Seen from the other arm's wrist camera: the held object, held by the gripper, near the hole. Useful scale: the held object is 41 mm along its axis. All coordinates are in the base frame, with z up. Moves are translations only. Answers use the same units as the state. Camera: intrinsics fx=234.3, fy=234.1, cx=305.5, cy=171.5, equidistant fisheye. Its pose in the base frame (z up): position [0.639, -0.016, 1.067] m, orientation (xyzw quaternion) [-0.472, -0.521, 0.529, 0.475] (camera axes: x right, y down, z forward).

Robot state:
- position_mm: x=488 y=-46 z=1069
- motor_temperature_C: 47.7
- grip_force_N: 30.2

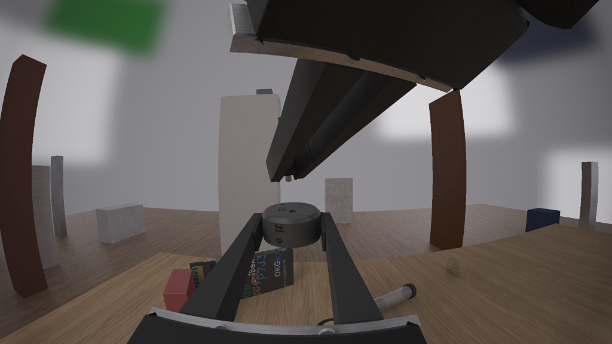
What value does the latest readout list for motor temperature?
47.7 C
